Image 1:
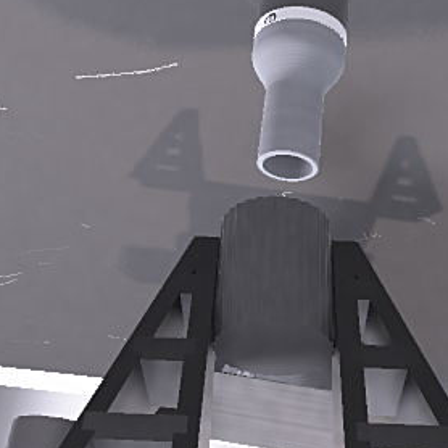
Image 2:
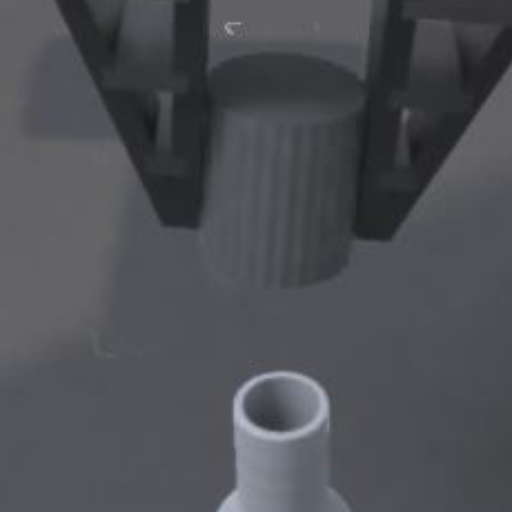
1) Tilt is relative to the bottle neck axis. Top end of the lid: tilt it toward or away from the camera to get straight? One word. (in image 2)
toward
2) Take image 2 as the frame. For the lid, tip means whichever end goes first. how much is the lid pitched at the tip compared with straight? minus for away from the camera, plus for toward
+8°
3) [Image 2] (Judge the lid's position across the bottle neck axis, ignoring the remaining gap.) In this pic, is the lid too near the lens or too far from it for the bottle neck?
Too far
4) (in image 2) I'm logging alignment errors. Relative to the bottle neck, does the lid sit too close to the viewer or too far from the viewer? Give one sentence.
It sits too far from the viewer.
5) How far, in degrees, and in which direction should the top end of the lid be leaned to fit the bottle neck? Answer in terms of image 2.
5° to the left
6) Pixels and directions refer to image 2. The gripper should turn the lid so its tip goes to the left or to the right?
So the tip goes to the right.
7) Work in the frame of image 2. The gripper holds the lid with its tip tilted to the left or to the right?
The tip is tilted to the left.
